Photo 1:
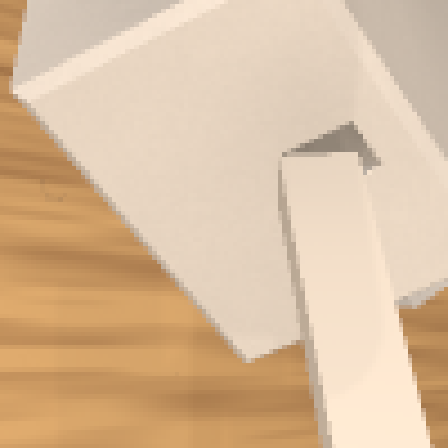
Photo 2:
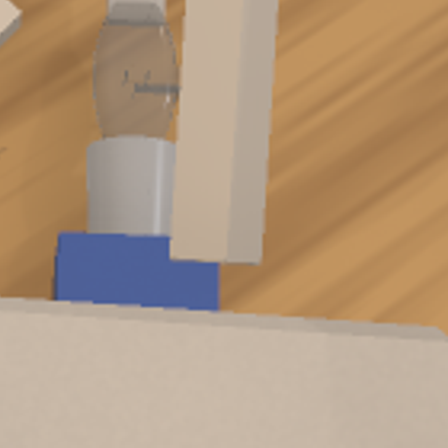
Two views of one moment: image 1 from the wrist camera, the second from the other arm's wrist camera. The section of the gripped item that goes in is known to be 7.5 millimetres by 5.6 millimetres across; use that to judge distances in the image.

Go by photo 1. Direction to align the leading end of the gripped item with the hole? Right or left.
right

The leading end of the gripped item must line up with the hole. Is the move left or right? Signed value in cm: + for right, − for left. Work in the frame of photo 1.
0.14

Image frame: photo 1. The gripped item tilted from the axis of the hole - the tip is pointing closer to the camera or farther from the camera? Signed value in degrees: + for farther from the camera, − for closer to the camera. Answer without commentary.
3.4

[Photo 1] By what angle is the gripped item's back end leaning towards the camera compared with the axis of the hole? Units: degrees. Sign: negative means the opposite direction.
3.4

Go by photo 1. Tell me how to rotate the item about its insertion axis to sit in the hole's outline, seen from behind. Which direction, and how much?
Counterclockwise, 31.2 degrees

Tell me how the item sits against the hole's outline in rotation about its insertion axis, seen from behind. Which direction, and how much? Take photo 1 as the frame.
Clockwise, 31.2 degrees

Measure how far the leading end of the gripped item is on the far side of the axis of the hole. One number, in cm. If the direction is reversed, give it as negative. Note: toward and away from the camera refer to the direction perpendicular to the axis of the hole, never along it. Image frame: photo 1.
-0.21

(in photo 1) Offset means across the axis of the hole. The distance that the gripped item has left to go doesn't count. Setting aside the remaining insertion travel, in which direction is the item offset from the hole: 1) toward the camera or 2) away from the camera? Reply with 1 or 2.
1
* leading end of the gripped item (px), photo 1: (317, 177)
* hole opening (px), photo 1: (331, 160)
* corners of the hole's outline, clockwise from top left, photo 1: (281, 155), (351, 123), (381, 165), (311, 197)
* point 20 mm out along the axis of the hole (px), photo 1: (334, 300)
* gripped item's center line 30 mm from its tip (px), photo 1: (362, 389)
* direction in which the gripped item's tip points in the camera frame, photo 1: [-0.12, -0.68, 0.73]
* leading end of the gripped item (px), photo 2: (215, 262)
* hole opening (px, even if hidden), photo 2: (184, 317)
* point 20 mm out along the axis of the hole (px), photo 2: (197, 102)
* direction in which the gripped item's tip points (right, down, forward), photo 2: [-0.06, 1.00, 0.01]
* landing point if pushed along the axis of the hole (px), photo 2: (212, 319)
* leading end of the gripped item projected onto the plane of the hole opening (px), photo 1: (317, 143)

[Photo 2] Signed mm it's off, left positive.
-2.5 mm

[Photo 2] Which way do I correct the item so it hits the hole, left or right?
left

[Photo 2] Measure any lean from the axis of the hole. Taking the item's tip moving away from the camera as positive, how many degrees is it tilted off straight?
7.5°
